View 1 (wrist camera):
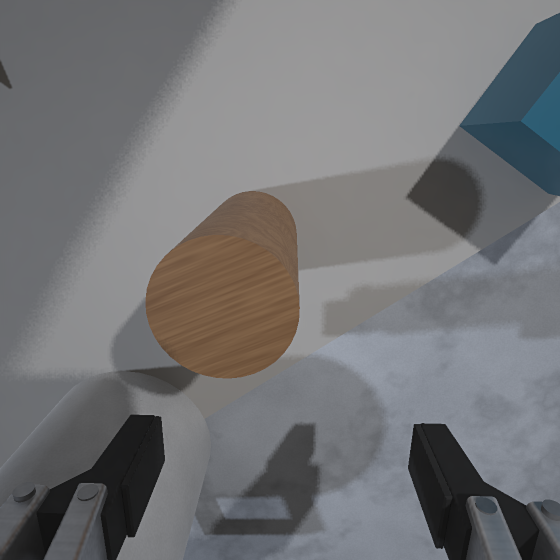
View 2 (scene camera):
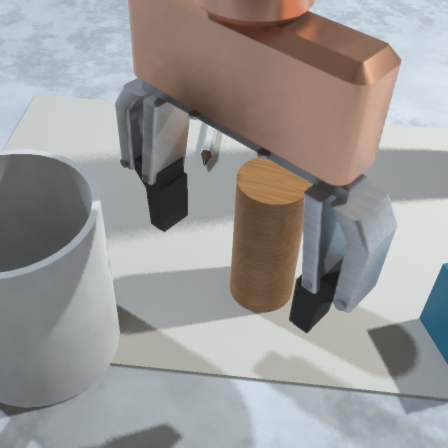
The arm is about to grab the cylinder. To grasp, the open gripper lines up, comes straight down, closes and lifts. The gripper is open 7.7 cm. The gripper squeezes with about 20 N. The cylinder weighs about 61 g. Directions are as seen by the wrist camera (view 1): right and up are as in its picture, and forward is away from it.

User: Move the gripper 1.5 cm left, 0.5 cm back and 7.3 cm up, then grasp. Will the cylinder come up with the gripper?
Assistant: No
